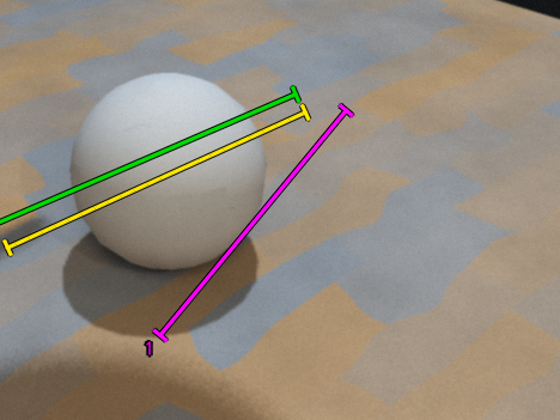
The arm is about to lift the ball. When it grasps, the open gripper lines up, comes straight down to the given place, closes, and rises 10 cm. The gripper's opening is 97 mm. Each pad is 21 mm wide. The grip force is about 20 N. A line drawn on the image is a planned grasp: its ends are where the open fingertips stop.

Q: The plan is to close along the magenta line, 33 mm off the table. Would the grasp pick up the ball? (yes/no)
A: no
